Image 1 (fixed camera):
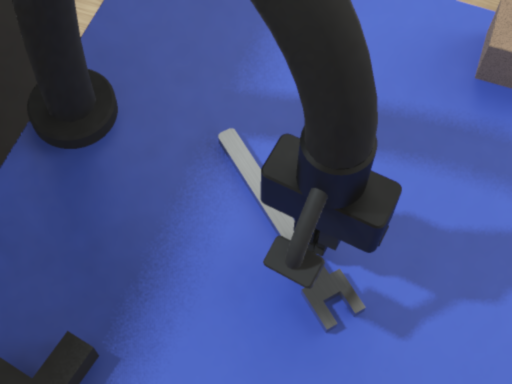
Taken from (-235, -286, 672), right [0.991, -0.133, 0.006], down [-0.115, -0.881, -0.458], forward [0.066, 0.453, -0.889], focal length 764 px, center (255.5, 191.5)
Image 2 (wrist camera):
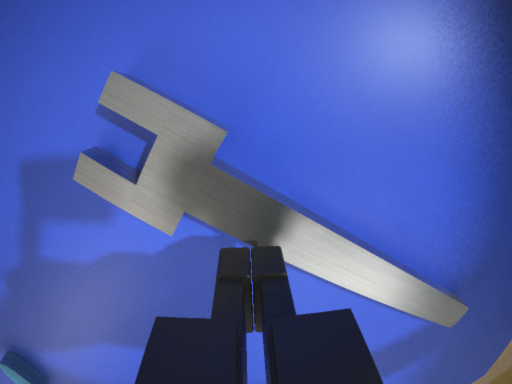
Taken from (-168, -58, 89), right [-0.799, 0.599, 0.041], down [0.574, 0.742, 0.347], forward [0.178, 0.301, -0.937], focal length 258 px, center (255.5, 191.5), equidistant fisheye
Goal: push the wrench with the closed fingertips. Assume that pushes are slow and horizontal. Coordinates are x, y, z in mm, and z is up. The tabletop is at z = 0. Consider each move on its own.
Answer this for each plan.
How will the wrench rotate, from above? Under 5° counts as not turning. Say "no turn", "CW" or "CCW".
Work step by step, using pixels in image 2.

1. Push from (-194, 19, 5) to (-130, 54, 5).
Center of mass: (333, 253)
Path: (404, 222) to (319, 335)
Looking along the push, its line passes 25 mm left of the center of mass.
Pushing on the left turns it clockwise.
Answer: CW

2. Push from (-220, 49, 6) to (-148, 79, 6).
Center of mass: (333, 253)
Path: (458, 234) to (364, 338)
Looking along the push, its line passes 59 mm left of the center of mass.
Pushing on the left turns it clockwise.
Answer: CW

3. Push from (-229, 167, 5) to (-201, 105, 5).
Center of mass: (333, 253)
Path: (478, 319) to (445, 306)
Looking along the push, its line passes 3 mm left of the center of mass.
That leaves almost no lever to turn it.
Answer: no turn

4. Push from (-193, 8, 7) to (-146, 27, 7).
Center of mass: (333, 253)
Path: (396, 207) to (322, 297)
Looking along the push, its line passes 11 mm left of the center of mass.
Pushing on the left turns it clockwise.
Answer: CW

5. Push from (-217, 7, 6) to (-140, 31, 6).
Center of mass: (333, 253)
Path: (436, 170) to (315, 306)
Looking along the push, its line passes 14 mm left of the center of mass.
Pushing on the left turns it clockwise.
Answer: CW
